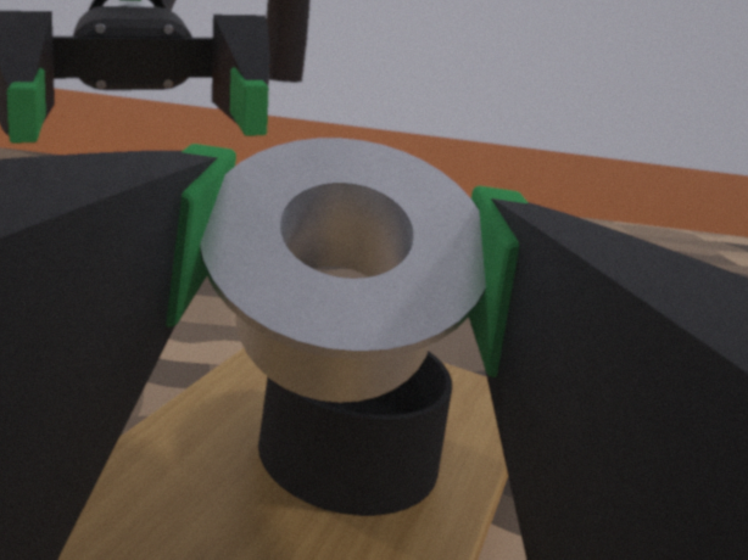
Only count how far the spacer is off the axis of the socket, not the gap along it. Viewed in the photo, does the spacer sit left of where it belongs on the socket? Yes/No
Yes
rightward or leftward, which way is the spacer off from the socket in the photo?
leftward
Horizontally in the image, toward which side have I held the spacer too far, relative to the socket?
The left.
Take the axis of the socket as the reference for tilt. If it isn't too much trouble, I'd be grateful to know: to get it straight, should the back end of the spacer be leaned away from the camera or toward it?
Away
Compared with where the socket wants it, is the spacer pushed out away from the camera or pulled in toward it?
Pulled in
